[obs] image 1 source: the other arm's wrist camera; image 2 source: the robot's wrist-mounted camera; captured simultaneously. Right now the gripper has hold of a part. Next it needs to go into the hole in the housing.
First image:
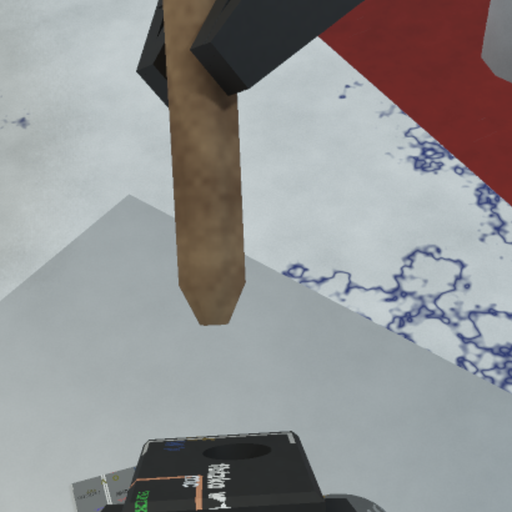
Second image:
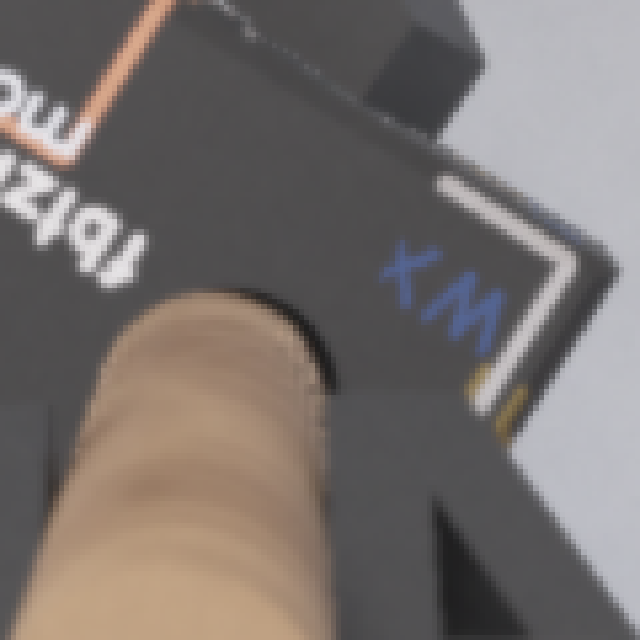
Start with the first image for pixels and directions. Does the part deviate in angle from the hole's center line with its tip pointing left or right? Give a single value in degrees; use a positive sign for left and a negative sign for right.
1
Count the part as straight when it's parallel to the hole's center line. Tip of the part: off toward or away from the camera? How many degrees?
Toward, 2°
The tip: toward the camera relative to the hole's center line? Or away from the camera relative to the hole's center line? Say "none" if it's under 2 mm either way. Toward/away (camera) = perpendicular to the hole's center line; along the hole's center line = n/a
none
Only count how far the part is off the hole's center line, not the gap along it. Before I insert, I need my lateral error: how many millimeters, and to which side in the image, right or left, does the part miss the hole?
2 mm, left
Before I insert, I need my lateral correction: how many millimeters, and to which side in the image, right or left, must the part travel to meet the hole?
2 mm, right
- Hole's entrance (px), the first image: [237, 451]
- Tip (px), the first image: [214, 324]
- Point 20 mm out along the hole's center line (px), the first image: [229, 313]
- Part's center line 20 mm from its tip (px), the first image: [206, 176]
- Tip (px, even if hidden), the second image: [212, 385]
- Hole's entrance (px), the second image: [232, 394]
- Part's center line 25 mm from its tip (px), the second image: [198, 487]
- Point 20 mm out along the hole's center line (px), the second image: [212, 451]
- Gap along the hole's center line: 19 mm
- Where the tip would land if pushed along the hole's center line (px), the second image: [230, 339]
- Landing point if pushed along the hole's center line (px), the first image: [222, 454]
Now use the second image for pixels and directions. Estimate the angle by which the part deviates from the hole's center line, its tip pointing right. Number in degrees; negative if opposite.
-1
